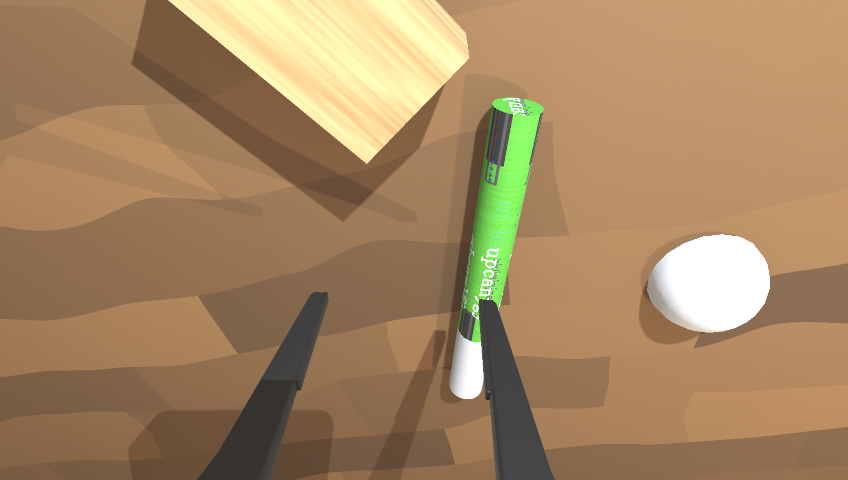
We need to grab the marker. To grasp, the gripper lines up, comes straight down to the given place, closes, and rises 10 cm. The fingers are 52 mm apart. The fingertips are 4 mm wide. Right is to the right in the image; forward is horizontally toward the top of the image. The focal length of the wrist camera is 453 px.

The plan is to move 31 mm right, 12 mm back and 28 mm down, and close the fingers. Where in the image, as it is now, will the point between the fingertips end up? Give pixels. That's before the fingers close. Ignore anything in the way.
(484, 274)

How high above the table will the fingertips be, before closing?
5 mm

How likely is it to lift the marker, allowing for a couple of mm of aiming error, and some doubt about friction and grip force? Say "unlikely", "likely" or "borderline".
likely

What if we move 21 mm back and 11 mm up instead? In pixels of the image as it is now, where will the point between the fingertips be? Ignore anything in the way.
(402, 365)

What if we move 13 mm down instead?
(406, 275)
